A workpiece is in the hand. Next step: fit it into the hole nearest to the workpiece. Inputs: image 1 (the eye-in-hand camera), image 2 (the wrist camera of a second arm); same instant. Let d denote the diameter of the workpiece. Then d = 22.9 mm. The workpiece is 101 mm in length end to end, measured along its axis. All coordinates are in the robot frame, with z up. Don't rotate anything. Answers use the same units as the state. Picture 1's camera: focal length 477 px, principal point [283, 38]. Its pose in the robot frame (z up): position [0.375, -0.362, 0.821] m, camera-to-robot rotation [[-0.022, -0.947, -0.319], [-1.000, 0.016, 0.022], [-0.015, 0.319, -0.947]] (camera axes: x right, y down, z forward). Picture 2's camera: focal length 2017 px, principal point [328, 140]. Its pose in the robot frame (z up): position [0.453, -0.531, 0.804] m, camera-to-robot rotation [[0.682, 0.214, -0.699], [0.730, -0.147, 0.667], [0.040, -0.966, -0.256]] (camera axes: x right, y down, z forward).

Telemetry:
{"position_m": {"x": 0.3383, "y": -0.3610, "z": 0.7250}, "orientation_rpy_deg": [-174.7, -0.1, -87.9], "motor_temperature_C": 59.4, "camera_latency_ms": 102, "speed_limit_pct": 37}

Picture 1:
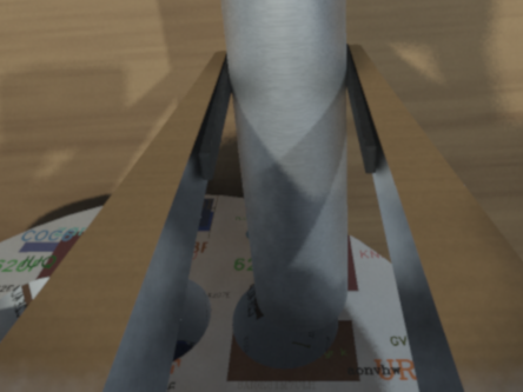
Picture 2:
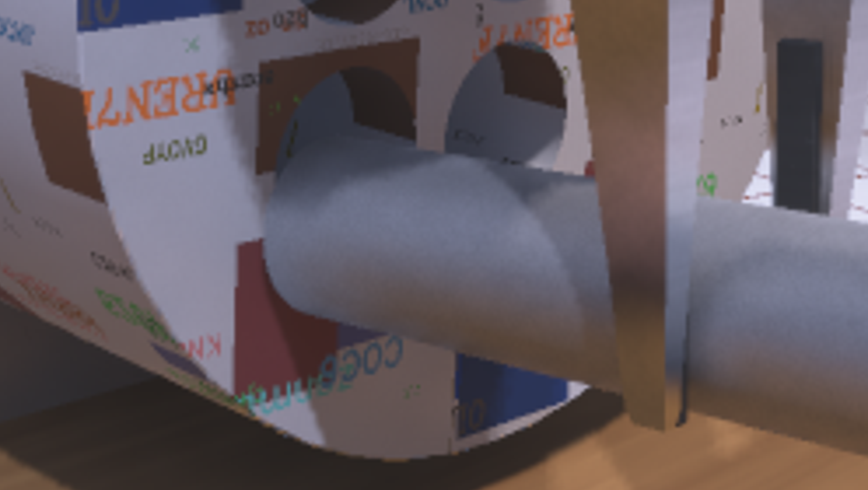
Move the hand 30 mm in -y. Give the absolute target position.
{"x": 0.3383, "y": -0.3910, "z": 0.7250}
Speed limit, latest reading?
37%
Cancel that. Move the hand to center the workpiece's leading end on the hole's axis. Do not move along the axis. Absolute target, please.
{"x": 0.3383, "y": -0.3570, "z": 0.7323}
